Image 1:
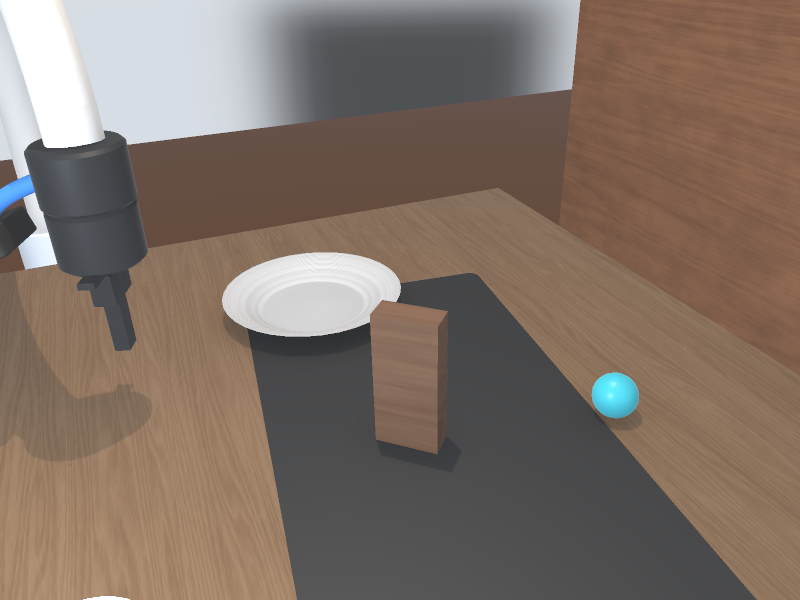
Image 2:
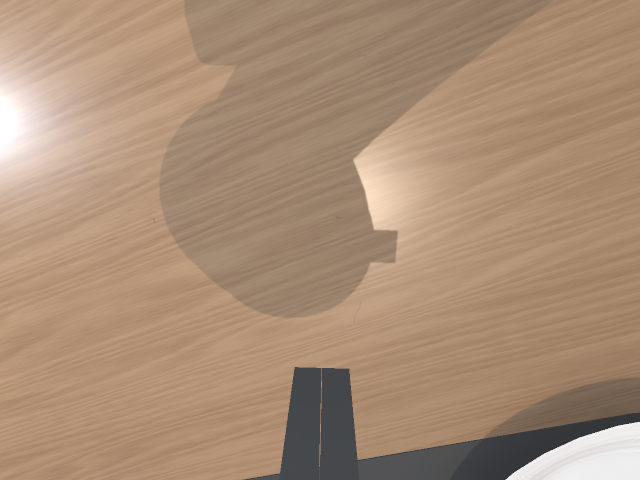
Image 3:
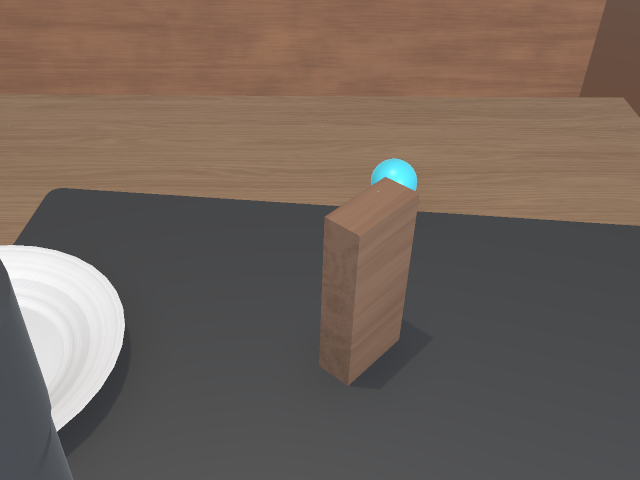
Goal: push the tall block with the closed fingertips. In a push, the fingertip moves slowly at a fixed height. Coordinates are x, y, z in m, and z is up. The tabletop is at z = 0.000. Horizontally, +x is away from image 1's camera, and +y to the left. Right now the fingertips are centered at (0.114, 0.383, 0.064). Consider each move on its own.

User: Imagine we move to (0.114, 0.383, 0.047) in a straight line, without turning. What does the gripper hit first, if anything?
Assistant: Nothing

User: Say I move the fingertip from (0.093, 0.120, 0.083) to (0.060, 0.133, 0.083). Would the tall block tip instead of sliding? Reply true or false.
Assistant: true
